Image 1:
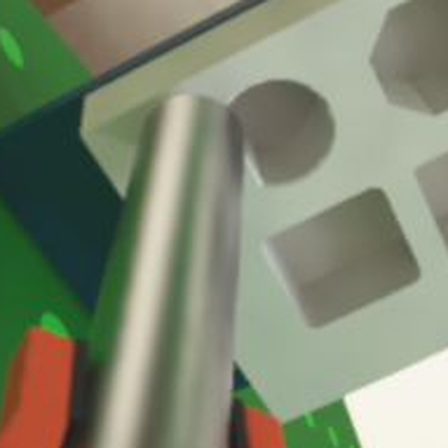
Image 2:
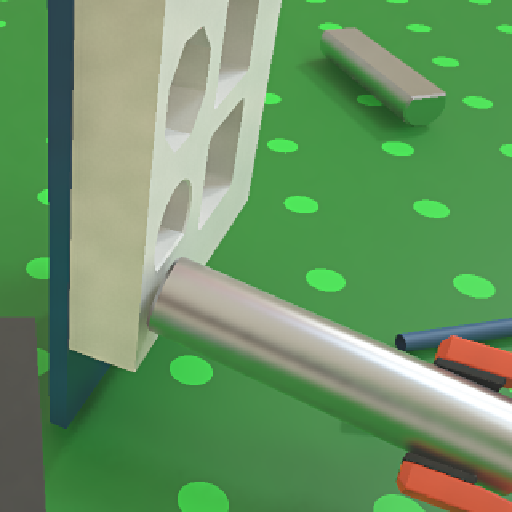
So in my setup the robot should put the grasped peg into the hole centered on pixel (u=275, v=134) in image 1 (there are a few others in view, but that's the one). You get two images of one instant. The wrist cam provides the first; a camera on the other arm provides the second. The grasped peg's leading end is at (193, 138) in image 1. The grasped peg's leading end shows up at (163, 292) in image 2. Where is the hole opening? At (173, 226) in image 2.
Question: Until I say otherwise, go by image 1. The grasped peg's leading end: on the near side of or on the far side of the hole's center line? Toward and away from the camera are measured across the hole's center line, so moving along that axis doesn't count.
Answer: near side
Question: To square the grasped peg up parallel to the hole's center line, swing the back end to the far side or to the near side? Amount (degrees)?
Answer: 3° to the near side
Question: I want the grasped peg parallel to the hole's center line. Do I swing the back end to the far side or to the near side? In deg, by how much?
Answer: 3° to the near side
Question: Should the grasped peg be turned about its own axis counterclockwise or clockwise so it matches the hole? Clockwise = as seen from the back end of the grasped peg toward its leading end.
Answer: clockwise
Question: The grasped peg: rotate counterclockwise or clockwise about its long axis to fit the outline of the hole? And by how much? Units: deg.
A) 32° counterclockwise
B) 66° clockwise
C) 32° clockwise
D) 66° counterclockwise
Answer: C
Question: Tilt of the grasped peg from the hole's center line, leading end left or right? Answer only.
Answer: right
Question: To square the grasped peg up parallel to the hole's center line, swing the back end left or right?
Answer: right
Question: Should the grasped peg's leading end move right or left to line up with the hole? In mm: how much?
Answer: 18.2 mm right
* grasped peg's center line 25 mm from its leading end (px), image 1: (183, 203)
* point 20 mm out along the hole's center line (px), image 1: (290, 178)
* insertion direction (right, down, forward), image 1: [-0.02, -0.44, 0.90]
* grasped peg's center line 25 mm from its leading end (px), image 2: (245, 329)
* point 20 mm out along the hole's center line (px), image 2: (242, 245)
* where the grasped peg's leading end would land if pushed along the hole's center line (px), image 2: (156, 290)
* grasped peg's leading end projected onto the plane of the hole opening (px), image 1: (193, 134)
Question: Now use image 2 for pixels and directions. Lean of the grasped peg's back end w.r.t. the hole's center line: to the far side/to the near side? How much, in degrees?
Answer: 6° to the far side
